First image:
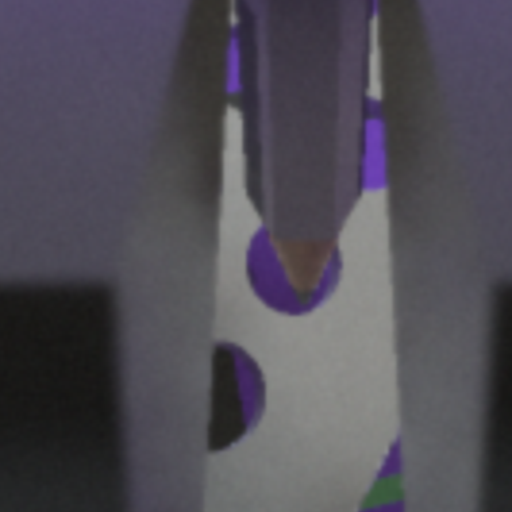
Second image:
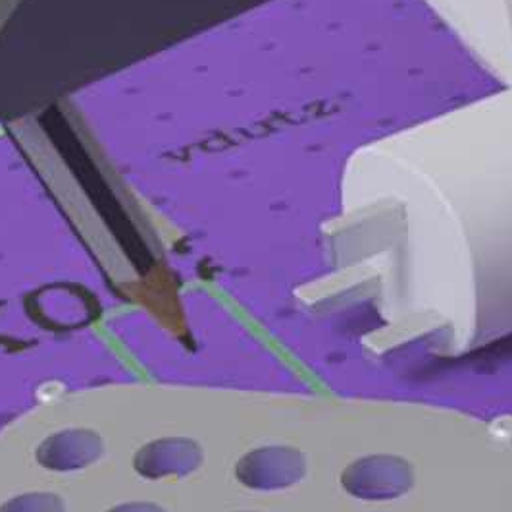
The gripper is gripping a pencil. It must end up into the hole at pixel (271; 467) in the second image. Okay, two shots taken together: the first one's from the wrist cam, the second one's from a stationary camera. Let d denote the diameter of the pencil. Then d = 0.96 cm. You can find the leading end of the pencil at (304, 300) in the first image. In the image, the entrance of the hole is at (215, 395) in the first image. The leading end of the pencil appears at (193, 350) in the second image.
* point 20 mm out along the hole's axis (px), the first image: (244, 383)
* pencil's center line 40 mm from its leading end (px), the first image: (304, 44)
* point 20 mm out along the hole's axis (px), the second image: (254, 342)
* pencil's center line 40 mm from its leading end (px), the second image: (55, 139)
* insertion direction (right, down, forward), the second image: [0.14, 0.84, 0.52]
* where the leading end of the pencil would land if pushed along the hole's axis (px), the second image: (210, 456)
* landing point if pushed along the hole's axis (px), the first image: (273, 319)

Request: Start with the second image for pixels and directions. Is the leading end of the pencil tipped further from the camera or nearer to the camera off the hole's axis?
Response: further

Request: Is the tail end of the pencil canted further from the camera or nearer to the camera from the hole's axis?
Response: nearer

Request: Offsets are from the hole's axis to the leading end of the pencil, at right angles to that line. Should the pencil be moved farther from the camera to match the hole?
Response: No

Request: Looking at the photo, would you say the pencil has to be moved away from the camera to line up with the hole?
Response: No

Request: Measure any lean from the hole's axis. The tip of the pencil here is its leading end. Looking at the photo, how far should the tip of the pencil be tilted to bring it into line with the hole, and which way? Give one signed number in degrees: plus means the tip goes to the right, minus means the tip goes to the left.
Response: -17°

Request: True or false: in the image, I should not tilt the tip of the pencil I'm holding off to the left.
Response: False

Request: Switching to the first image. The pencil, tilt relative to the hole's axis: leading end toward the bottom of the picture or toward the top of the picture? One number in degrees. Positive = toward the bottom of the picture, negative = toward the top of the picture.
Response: 19

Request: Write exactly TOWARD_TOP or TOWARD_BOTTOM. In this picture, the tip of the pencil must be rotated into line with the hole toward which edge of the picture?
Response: TOWARD_TOP
